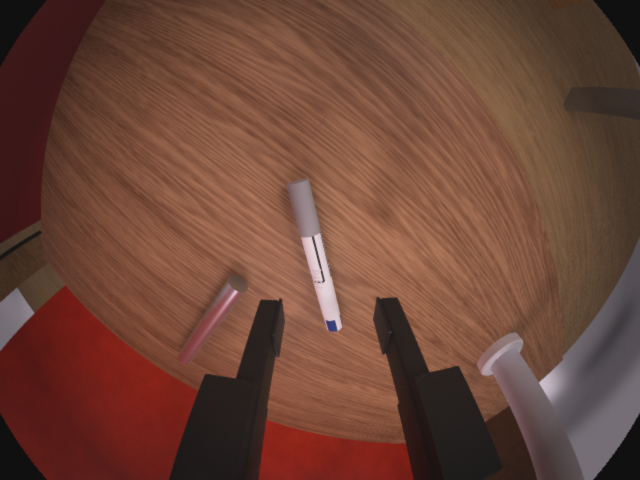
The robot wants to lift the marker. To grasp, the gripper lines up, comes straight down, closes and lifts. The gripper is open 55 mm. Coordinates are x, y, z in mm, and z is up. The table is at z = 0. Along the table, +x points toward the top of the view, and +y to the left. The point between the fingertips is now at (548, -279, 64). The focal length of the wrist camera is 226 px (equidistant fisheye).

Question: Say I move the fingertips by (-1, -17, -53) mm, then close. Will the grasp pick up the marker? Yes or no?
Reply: No

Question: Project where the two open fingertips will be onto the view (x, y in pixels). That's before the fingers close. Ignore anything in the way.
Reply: (313, 266) and (380, 265)

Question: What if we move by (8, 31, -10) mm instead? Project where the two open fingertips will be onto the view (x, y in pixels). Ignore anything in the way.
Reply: (237, 288) and (323, 290)

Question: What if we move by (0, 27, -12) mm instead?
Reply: (245, 296) and (328, 297)

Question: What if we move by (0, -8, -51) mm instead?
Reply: (301, 267) and (370, 266)

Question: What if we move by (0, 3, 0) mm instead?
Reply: (278, 309) and (369, 308)

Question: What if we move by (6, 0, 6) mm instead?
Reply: (281, 309) and (377, 307)

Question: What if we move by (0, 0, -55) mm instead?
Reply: (292, 264) and (360, 263)

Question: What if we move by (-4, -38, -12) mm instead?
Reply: (345, 303) and (422, 298)
